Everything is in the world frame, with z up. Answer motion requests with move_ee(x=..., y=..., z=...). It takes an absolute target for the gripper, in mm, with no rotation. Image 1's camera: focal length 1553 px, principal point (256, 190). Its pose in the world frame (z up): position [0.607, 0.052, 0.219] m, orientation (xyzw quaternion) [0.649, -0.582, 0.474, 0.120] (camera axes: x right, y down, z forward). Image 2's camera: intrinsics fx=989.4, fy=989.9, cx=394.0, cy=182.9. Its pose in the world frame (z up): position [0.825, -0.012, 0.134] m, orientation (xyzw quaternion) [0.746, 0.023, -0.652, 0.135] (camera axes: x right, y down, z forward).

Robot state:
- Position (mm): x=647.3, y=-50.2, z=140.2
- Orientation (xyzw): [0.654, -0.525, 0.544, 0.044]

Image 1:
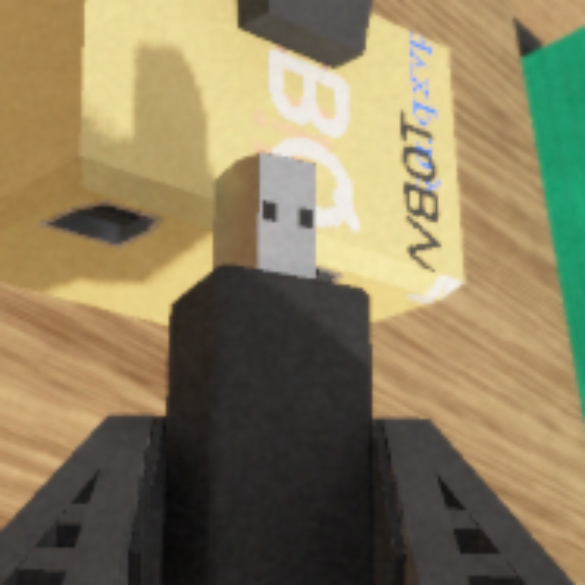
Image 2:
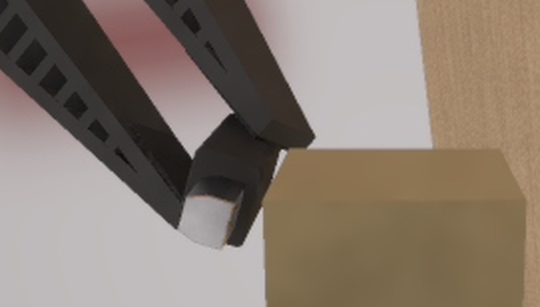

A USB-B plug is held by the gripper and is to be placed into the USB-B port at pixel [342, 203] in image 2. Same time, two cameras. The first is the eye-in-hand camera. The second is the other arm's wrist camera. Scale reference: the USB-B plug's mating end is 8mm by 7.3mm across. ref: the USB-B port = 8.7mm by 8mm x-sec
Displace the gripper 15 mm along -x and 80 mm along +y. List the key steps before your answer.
Now at x=647.3, y=-50.2, z=140.2
Move by x=-15.0, y=80.0, z=0.0
x: 647.3 - 15.0 = 632.3
y: -50.2 + 80.0 = 29.8
z: 140.2 + 0.0 = 140.2
Final answer: move_ee(x=632.3, y=29.8, z=140.2)
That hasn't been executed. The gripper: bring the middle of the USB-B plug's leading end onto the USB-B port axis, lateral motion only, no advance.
move_ee(x=650.5, y=-50.4, z=119.1)
